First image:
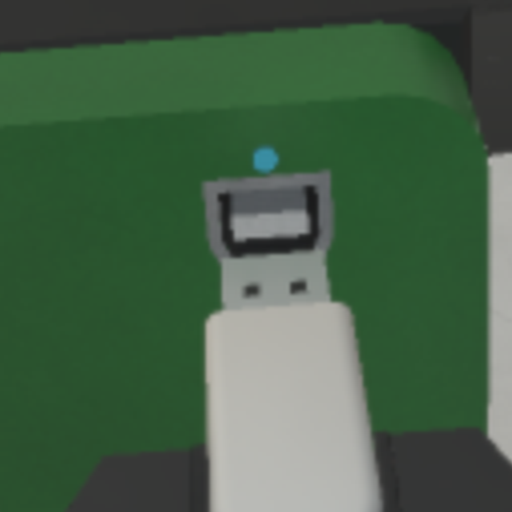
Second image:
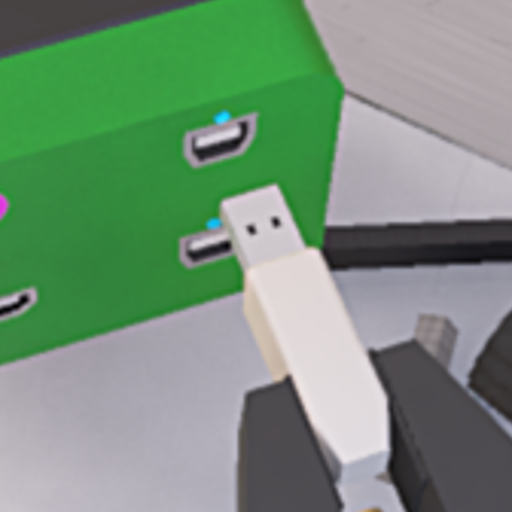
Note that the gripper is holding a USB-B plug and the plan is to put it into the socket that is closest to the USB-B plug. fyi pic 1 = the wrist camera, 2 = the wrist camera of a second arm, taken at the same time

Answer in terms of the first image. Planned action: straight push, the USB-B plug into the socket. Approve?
Yes. It's lined up and straight, so push it straight in.
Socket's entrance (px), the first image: (270, 229)
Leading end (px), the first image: (275, 294)
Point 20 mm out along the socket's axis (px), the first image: (279, 353)
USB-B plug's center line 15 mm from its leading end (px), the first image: (284, 396)
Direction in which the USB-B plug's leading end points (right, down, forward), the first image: [-0.04, -0.59, 0.80]
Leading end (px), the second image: (247, 205)
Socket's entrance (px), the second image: (219, 141)
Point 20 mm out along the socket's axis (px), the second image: (270, 259)
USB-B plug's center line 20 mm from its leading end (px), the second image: (301, 326)
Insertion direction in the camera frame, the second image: [-0.35, -0.81, 0.46]
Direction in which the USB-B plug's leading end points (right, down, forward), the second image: [-0.36, -0.81, 0.46]
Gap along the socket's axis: 11 mm
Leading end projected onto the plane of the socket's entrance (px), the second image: (219, 141)
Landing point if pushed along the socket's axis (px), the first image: (270, 229)
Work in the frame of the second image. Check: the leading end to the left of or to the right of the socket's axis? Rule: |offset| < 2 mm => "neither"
neither
